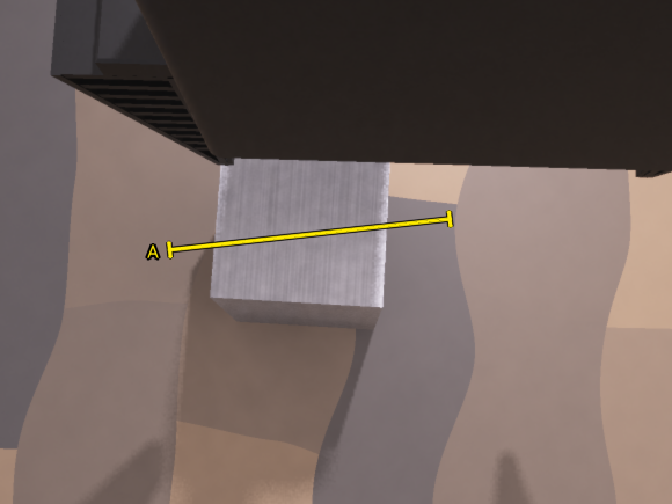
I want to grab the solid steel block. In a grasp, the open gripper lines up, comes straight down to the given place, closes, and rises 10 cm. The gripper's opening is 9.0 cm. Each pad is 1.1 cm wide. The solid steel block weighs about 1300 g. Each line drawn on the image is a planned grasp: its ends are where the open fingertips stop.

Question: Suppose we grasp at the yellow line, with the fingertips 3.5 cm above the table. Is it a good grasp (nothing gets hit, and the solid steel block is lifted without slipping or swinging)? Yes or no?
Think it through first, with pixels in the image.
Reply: Open fingertips: (169, 249) and (449, 218)
Way in: clear.
The fingers overlap it by 3.1 cm from their tips.
Width at the pads: 5.0 cm
Once gripped, the pads press on it about 10° from head-on.
Weight: about 1300 g
Center of mass: (306, 235), 0.0 cm horizontally from the middle of where it's gripped
The pads can hold that.
Answer: Yes
